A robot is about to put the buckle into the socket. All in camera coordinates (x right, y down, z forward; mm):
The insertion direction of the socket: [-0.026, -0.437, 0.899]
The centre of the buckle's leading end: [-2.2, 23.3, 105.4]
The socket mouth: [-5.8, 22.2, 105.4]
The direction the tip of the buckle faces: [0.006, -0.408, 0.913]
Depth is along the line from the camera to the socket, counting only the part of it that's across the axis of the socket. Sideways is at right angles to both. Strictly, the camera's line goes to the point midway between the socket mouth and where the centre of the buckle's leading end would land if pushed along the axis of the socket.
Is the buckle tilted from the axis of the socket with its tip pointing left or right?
right

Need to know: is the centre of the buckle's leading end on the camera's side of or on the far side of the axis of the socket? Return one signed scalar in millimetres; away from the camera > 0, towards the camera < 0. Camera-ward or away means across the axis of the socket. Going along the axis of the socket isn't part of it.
0.9

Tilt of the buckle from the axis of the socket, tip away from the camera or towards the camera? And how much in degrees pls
1.8° away

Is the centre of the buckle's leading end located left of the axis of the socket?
no
